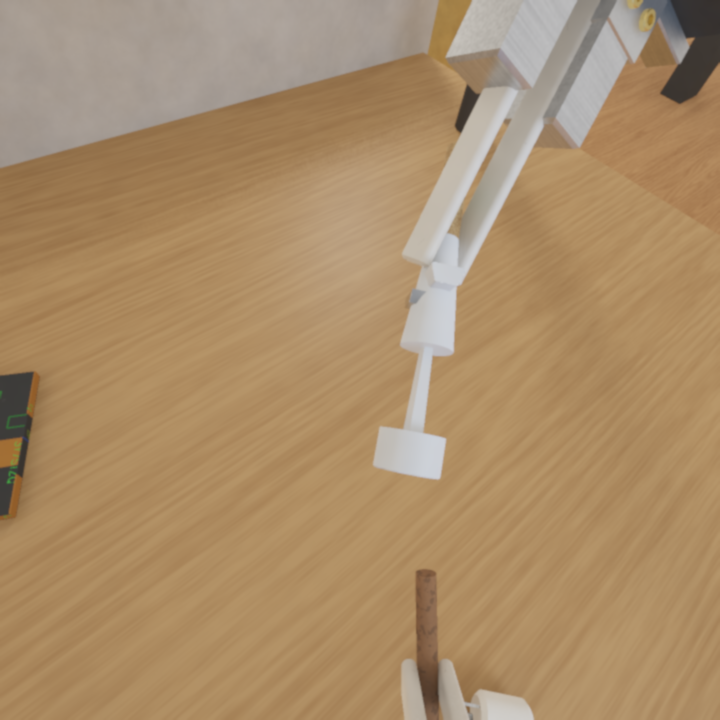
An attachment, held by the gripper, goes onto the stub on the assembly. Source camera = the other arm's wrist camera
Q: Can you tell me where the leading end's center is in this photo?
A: (406, 472)

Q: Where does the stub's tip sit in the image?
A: (425, 573)

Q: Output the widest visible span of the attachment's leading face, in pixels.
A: 68 px

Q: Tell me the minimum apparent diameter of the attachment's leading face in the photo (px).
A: 3 px

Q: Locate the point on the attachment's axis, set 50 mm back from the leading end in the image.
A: (436, 284)

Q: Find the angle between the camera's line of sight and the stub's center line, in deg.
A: 69 degrees

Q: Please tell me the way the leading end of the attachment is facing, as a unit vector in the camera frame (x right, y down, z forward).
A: [-0.18, 0.97, -0.18]

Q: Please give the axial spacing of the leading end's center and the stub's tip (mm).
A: 25.3 mm

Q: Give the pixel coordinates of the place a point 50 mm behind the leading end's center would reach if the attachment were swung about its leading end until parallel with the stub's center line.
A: (403, 274)

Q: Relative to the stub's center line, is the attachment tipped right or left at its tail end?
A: Right

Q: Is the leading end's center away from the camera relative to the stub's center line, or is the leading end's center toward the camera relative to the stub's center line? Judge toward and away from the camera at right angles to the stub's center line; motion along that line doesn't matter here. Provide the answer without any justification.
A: Toward

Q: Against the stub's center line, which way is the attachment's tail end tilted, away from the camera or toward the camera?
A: Away

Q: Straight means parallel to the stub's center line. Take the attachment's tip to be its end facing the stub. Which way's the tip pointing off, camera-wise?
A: Toward the camera.
